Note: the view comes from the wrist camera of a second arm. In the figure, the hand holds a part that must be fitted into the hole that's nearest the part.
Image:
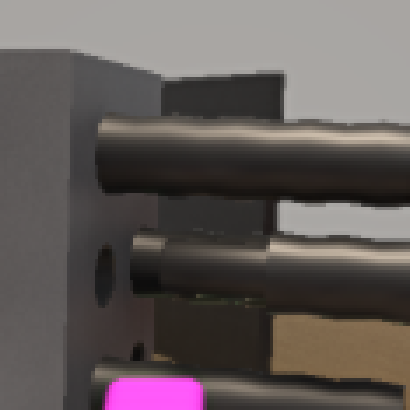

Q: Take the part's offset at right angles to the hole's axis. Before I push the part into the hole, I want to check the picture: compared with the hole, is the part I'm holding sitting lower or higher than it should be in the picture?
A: higher

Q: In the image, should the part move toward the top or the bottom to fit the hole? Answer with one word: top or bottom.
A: bottom

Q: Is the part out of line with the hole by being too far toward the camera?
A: Yes
